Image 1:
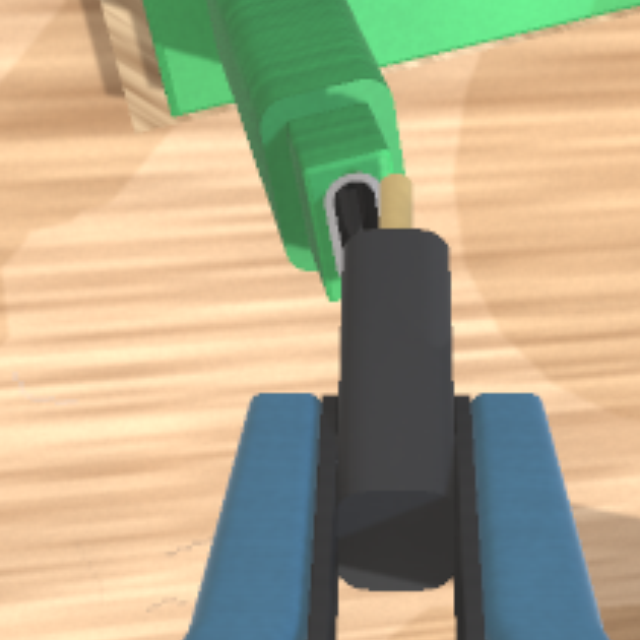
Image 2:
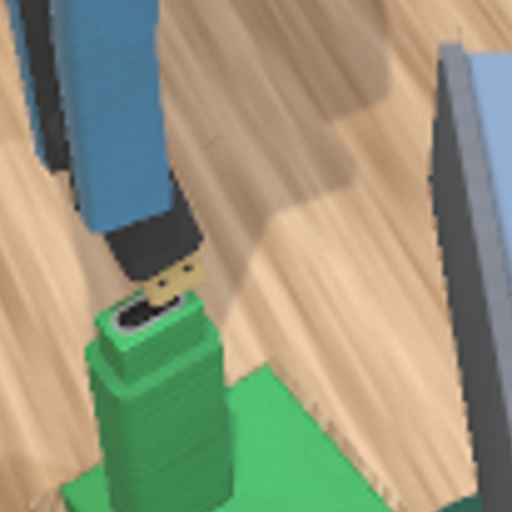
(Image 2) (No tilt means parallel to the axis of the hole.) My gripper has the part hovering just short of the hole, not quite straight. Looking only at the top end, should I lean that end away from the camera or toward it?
Toward the camera.
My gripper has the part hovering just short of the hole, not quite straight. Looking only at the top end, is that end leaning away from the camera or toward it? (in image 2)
Away from the camera.
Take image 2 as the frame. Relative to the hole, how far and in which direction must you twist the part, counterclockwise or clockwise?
Twist it 7° counterclockwise.
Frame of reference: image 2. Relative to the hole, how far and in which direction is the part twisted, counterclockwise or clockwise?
It's twisted 7° clockwise.
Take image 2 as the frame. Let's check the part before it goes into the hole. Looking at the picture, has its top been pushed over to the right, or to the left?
Left
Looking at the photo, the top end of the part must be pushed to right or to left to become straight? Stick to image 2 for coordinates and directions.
right
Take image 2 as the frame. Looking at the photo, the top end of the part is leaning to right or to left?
left
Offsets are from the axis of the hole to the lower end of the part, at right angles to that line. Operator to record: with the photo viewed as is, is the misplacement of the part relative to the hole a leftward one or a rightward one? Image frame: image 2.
Rightward
